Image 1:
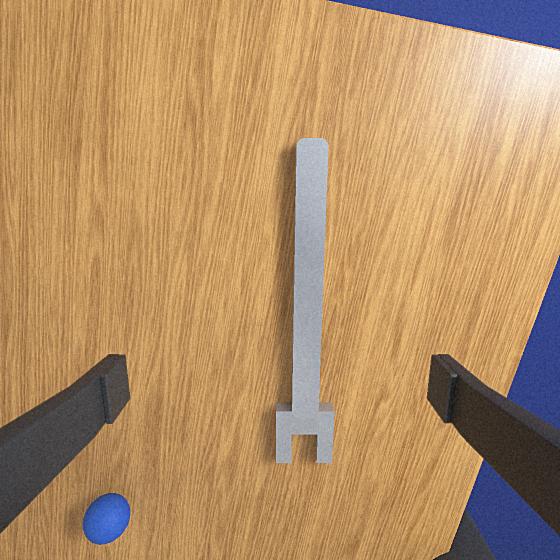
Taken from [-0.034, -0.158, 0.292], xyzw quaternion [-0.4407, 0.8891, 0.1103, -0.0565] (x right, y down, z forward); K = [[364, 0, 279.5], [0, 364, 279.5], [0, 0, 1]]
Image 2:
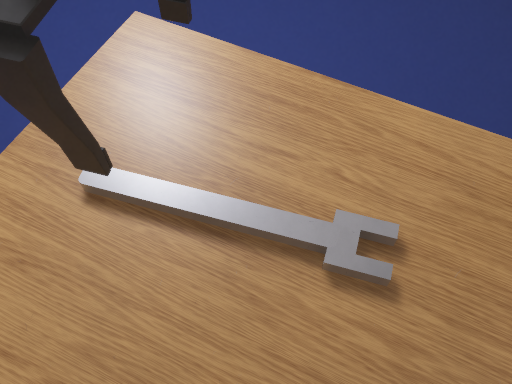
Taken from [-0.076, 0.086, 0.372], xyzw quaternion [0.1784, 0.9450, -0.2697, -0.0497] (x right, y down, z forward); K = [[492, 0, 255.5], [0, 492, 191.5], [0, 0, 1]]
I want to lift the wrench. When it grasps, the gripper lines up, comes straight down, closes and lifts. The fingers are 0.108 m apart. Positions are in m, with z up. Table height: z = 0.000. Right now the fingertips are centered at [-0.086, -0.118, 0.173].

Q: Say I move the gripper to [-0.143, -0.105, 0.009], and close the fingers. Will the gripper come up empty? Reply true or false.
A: false

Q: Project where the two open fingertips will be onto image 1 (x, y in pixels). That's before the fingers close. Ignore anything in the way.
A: [242, 334] and [372, 334]
